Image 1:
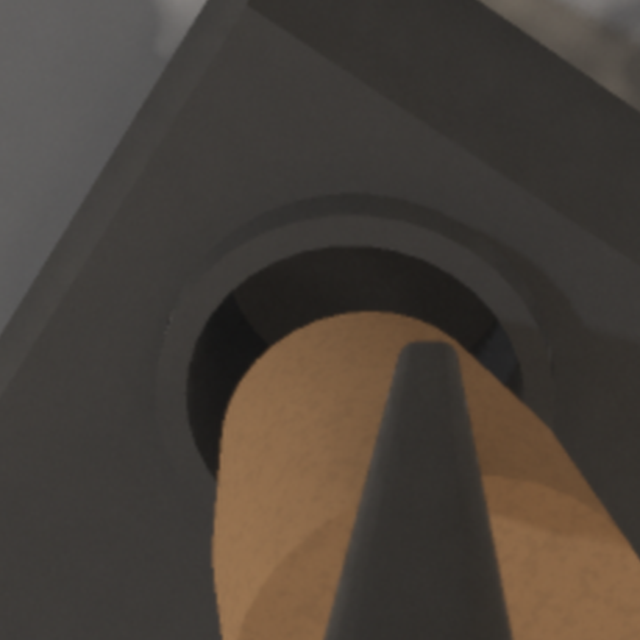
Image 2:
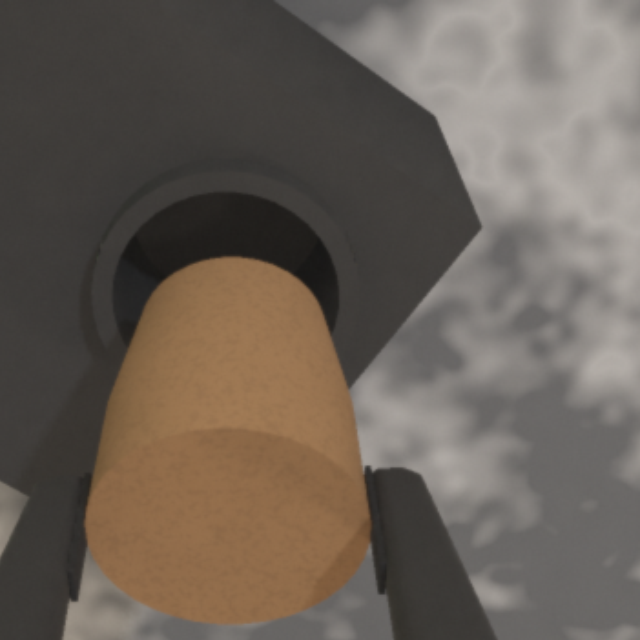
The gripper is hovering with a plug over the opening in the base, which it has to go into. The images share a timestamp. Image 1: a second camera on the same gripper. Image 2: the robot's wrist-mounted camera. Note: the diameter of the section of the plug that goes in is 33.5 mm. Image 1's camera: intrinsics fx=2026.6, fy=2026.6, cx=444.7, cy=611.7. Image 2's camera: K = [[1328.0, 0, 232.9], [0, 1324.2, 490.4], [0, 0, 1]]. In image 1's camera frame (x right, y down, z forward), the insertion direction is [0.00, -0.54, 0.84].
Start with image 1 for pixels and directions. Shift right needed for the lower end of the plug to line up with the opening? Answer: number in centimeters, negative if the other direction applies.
-0.07

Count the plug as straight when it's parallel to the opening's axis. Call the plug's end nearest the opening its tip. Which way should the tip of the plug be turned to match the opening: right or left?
Right

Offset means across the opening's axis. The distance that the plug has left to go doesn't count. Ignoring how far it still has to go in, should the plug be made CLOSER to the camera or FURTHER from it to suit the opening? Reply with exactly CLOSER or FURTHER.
FURTHER

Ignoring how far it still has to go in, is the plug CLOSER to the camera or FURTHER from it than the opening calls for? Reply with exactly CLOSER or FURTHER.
CLOSER
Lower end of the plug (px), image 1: (359, 439)
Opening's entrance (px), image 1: (355, 404)
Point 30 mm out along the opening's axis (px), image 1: (341, 556)
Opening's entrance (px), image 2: (225, 301)
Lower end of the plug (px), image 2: (232, 334)
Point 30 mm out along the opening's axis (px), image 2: (223, 395)
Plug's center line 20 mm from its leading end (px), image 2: (230, 426)
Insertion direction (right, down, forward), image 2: [0.00, -0.54, 0.84]
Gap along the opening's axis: 0.97 cm
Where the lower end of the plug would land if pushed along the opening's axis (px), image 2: (233, 306)
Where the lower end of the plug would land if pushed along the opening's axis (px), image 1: (363, 395)

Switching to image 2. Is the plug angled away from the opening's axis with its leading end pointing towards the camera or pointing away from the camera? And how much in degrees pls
13 degrees towards

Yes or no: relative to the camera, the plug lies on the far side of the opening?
Yes
